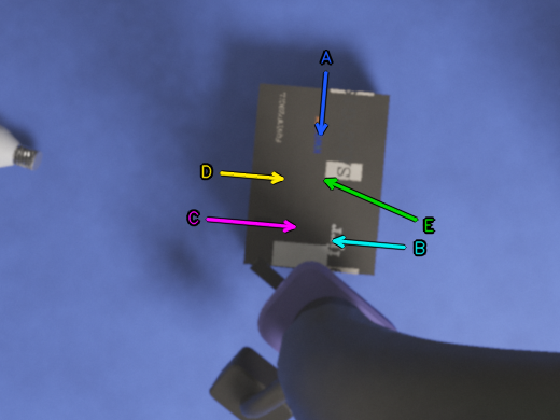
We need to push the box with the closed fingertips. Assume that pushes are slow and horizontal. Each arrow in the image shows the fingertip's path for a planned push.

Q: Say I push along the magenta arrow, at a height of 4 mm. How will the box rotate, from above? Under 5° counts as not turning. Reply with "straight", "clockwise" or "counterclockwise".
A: counterclockwise
